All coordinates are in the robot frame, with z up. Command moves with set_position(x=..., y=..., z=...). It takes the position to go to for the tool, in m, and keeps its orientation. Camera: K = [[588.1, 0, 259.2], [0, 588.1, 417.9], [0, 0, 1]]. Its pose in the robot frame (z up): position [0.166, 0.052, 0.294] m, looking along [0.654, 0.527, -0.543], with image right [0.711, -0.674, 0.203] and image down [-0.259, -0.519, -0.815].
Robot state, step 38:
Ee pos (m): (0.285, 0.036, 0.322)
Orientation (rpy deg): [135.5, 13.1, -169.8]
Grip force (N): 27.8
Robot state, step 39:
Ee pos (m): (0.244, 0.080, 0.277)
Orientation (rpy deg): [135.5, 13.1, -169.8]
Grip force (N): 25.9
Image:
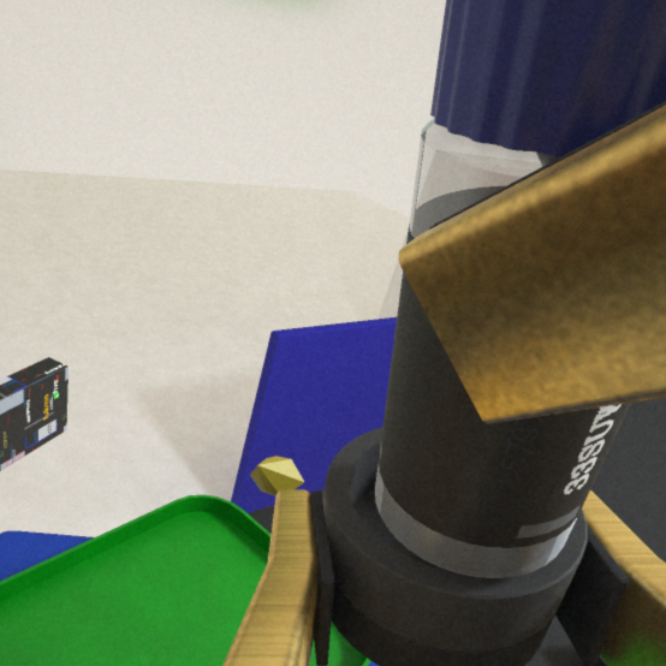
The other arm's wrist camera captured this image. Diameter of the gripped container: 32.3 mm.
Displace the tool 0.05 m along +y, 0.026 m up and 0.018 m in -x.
set_position(x=0.226, y=0.130, z=0.303)
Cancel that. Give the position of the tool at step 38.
(0.285, 0.036, 0.322)
